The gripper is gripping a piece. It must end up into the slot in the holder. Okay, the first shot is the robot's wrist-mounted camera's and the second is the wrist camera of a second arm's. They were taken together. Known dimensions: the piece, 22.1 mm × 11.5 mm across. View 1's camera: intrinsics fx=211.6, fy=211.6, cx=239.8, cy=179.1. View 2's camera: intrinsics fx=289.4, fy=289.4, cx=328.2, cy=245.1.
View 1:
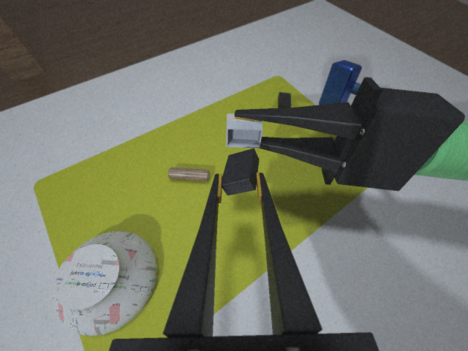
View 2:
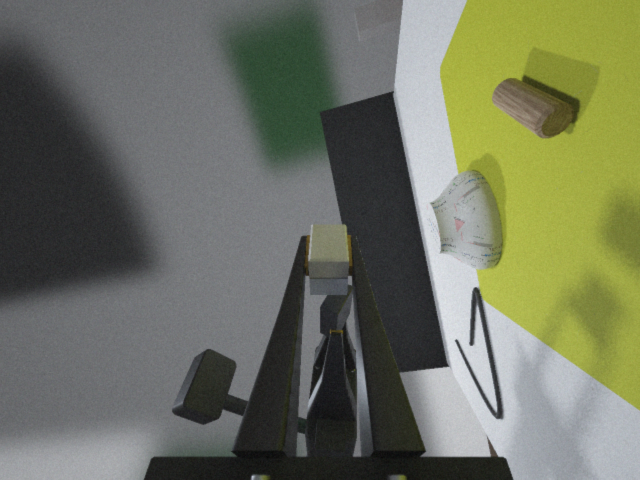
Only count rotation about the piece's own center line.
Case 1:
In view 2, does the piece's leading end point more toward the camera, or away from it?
toward

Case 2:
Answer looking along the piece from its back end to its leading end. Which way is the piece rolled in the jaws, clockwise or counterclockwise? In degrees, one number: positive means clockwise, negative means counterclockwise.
-23

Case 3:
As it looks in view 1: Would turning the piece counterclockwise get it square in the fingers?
no

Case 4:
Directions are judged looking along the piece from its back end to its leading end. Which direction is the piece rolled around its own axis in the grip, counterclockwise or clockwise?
counterclockwise

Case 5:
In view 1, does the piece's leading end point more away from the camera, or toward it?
away
